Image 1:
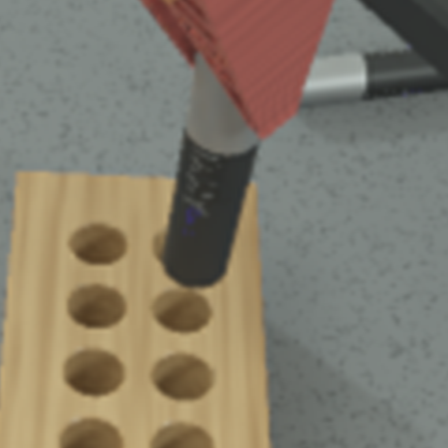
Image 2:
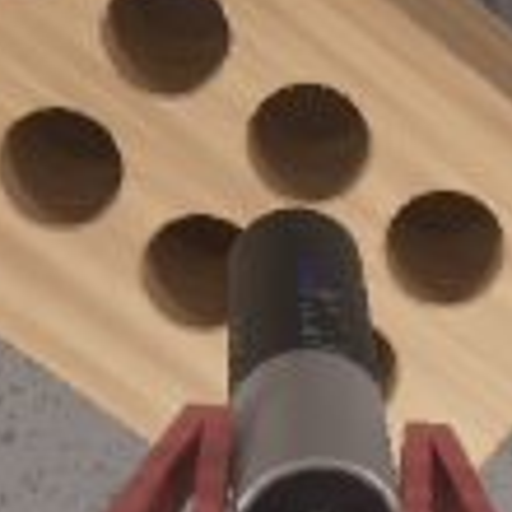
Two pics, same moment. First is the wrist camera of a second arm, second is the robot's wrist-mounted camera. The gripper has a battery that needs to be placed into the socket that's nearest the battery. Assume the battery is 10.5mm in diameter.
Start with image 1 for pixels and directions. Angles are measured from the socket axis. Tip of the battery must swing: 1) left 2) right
2

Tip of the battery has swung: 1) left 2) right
1

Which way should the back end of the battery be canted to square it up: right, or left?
It should be canted left.

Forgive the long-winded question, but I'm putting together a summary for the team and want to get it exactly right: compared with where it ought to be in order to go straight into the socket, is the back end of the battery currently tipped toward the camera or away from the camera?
Toward

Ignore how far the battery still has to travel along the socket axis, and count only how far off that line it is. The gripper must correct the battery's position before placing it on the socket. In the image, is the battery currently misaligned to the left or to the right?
To the left

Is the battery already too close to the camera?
Yes

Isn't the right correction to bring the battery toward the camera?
No

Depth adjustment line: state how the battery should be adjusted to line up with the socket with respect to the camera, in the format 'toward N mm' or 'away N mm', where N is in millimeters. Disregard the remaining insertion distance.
away 1.4 mm
